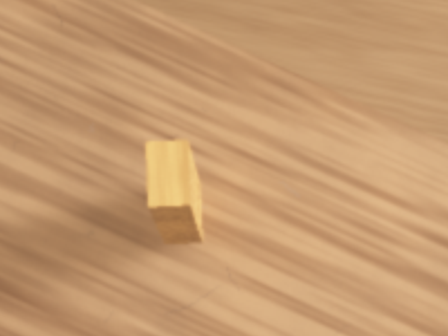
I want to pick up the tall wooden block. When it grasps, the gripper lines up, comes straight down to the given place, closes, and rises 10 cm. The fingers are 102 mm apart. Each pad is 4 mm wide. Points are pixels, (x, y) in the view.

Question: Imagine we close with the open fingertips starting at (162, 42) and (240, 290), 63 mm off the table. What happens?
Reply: A finger catches its edge, and pushes it aside.
